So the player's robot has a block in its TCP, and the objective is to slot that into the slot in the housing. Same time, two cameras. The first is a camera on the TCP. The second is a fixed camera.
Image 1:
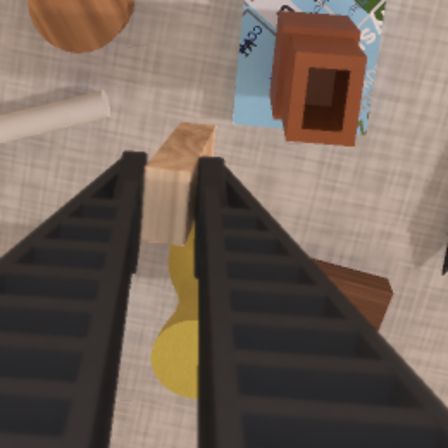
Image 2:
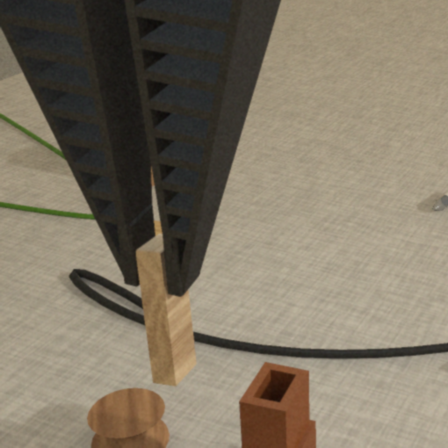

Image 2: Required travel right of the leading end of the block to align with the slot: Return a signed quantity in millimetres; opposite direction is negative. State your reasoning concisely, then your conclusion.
Tip at (175, 374), slot at (275, 385)
Gap along the axis ≈ 8.8 mm
Pushed straight in, it lands at (177, 392)
Its miss has a component of 98.2 px left
Scale that way ≈ 2.74 px/mm
Offset = 98.2 / 2.74 = 35.8 mm
Answer: 35.8
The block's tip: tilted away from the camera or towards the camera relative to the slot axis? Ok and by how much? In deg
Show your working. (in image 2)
If it were straight, the block would be seen about 52° from end-on
It's seen about 60° from end-on
Its rear end leans 60 - 52 = 8° away from the camera, so its tip points towards the camera
Answer: towards, 8°
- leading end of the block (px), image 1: (196, 152)
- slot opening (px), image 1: (325, 100)
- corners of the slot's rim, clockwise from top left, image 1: (309, 67), (350, 70), (342, 132), (301, 128)
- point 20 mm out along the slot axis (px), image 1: (334, 121)
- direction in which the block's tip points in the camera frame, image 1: [0.17, -0.19, 0.97]
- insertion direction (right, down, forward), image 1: [0.10, -0.30, 0.95]
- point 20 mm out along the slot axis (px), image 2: (273, 343)
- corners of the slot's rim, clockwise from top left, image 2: (270, 369), (296, 374), (279, 402), (252, 396)
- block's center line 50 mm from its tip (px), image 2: (160, 249)
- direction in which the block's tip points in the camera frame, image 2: [0.00, 0.93, 0.36]
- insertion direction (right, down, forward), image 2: [-0.05, 0.88, 0.47]
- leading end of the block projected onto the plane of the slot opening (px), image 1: (197, 141)
